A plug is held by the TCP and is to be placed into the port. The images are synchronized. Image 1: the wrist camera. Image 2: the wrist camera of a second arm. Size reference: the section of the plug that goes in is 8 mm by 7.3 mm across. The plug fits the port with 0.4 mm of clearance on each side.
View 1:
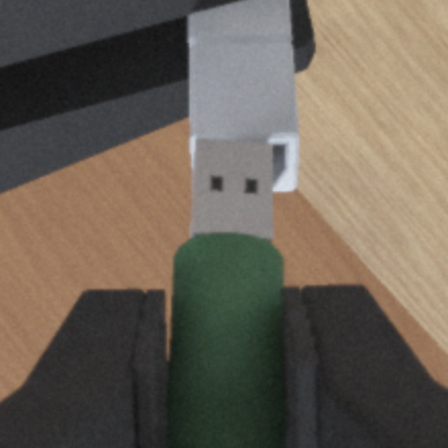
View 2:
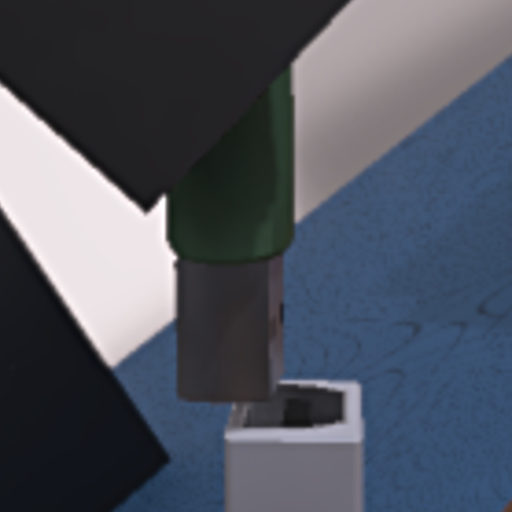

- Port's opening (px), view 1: (244, 166)
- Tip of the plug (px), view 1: (230, 159)
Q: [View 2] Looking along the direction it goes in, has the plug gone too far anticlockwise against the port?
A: No
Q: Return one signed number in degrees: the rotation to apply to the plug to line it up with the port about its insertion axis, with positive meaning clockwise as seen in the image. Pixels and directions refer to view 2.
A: -7
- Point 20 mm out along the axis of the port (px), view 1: (251, 329)
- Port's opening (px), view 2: (296, 405)
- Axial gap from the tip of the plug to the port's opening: 3 mm
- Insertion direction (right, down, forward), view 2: [0.01, 0.99, 0.10]
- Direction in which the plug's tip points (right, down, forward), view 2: [0.01, 0.99, 0.15]
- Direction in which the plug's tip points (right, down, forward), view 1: [0.05, -0.78, 0.63]
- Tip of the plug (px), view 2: (234, 383)
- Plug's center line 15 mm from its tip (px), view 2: (231, 209)
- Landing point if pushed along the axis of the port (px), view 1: (229, 139)
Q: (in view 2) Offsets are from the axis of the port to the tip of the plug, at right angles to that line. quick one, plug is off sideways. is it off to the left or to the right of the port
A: to the left
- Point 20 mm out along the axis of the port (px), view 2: (295, 174)
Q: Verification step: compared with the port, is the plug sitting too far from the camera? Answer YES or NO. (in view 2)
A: NO
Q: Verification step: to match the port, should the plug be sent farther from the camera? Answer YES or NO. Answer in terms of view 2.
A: YES
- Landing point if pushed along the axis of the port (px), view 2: (235, 412)
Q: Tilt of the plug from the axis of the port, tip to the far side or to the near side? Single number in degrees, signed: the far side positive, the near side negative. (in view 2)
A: 2
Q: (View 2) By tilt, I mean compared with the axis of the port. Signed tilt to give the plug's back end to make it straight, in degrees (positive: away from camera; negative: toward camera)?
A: +2°
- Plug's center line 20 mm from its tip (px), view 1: (227, 328)
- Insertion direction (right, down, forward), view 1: [0.01, -0.78, 0.63]
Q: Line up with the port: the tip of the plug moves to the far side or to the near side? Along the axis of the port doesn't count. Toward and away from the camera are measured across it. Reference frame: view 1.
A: Far side
